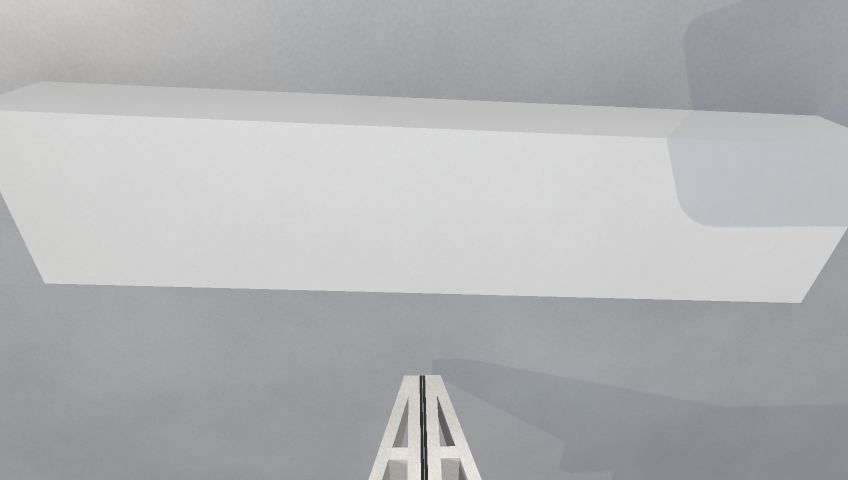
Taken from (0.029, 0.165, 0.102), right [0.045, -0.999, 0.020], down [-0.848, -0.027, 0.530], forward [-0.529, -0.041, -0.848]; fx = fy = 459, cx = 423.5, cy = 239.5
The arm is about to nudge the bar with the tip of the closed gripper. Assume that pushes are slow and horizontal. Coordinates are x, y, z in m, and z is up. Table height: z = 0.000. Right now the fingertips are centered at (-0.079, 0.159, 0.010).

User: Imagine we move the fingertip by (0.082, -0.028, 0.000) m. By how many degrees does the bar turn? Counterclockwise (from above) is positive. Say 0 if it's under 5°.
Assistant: 27

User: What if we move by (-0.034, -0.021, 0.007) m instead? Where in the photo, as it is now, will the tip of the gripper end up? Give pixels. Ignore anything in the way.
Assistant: (483, 473)

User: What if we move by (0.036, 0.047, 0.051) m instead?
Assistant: (139, 477)
